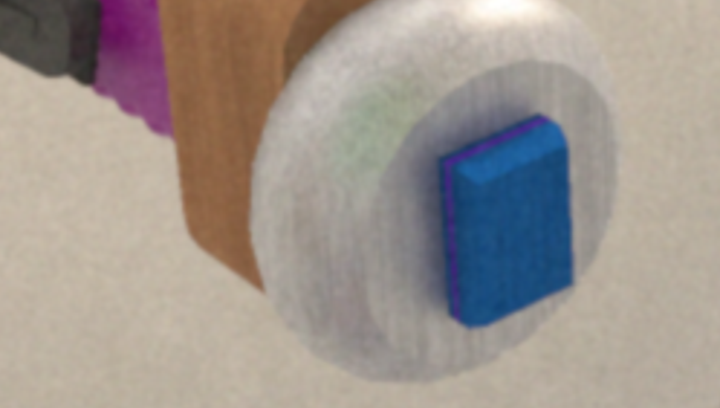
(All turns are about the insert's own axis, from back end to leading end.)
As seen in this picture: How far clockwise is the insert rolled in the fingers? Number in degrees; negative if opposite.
-13.6

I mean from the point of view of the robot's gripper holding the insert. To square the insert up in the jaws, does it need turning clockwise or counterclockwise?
counterclockwise
